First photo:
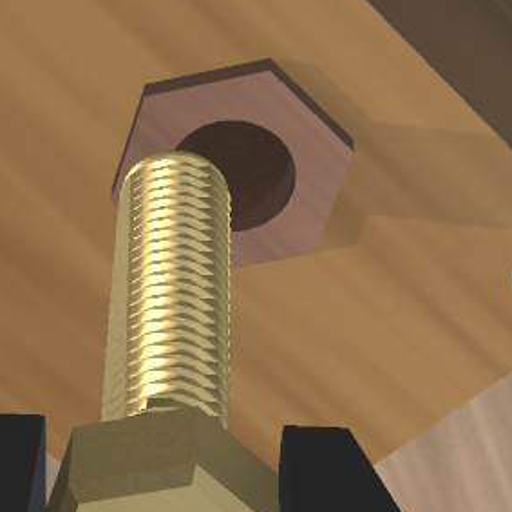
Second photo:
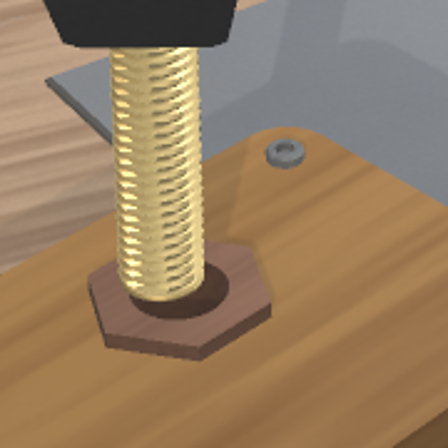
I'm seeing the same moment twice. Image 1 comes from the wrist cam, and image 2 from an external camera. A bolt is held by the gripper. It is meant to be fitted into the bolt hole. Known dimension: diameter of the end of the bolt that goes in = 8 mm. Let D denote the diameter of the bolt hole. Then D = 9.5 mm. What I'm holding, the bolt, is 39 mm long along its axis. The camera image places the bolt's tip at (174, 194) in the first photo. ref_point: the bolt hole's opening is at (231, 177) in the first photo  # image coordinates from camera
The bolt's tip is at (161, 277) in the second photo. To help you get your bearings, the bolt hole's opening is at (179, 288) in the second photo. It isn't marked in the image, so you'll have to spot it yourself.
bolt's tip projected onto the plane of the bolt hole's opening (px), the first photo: (176, 161)
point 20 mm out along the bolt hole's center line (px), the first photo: (231, 335)
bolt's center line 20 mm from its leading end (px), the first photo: (167, 364)
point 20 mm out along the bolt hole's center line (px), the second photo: (170, 121)

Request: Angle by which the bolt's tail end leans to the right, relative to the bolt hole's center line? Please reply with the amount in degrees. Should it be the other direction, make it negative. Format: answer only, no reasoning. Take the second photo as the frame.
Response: 1

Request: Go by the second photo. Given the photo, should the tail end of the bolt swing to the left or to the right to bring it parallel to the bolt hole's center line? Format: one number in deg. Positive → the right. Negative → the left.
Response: -1

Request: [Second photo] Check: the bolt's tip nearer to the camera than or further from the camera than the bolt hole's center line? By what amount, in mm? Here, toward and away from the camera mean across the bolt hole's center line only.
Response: nearer, 4 mm

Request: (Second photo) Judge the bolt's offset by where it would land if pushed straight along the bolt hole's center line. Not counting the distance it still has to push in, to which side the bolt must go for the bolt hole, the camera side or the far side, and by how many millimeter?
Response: To the far side, 4 mm.
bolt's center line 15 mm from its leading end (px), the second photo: (157, 150)

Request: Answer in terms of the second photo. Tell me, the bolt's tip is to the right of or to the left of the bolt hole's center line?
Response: left

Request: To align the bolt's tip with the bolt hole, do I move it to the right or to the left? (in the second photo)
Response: right
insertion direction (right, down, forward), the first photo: [0.06, -0.60, 0.80]
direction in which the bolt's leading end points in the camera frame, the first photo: [0.06, -0.61, 0.79]
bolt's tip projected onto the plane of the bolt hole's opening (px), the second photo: (163, 315)
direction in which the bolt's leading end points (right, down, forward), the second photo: [-0.12, 0.83, 0.54]

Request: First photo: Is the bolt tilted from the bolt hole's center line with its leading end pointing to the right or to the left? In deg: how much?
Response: 0 deg

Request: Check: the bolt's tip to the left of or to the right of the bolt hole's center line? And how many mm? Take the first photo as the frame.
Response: left, 4 mm

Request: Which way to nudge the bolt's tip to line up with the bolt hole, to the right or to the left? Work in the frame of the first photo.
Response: right
